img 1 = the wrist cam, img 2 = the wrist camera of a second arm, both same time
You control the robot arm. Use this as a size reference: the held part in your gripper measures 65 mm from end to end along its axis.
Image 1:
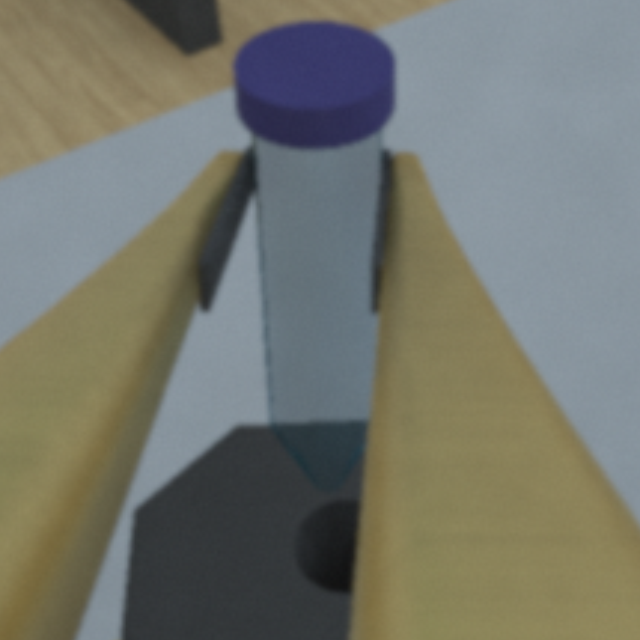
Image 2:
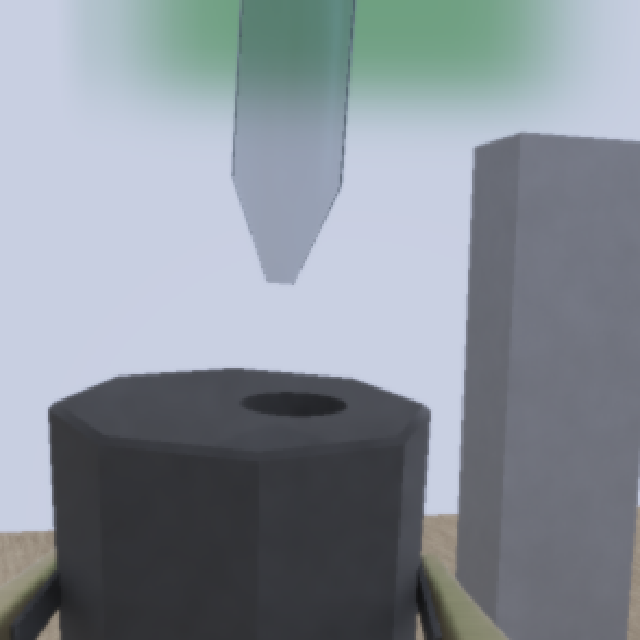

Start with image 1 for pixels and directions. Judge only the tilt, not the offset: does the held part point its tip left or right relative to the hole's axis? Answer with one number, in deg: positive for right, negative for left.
-1
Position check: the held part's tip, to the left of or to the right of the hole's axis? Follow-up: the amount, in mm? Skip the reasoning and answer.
left, 2.2 mm
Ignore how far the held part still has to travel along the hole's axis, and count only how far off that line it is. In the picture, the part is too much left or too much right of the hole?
Too much left
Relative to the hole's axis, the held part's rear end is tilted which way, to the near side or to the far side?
far side
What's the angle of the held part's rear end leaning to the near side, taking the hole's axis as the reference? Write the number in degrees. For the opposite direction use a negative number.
-7
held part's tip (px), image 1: (328, 482)
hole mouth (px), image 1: (347, 545)
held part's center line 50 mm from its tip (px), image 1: (318, 175)
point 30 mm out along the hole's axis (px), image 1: (341, 411)
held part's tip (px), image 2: (280, 283)
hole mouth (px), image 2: (293, 403)
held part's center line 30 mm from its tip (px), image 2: (296, 36)
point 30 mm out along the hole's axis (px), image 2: (299, 169)
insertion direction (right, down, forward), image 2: [-0.04, 0.94, 0.33]
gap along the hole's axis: 15.8 mm
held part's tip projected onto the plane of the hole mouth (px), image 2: (277, 403)
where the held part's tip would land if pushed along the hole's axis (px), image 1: (331, 548)
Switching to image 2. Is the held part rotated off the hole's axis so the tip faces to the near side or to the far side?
near side
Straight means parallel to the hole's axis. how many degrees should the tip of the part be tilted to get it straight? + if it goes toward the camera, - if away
-6°
